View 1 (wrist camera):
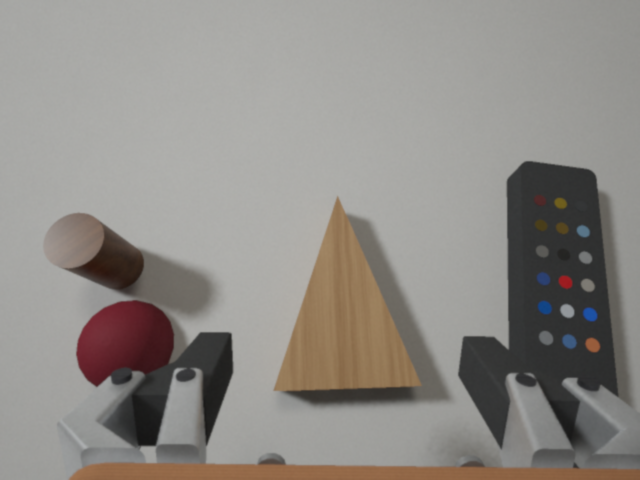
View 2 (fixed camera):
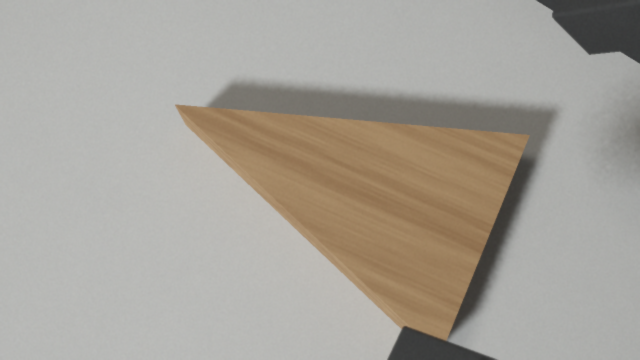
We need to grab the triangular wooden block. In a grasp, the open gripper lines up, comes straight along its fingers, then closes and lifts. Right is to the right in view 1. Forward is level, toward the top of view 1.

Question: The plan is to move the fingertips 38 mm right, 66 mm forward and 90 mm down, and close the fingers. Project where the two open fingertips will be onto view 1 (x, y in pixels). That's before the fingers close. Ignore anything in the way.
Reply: [337, 244] and [457, 246]

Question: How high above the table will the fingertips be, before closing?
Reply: 11 mm

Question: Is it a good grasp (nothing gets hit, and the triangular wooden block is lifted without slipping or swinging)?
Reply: No.

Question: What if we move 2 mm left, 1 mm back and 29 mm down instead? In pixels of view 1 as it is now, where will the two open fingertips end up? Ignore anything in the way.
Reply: [243, 359] and [428, 362]
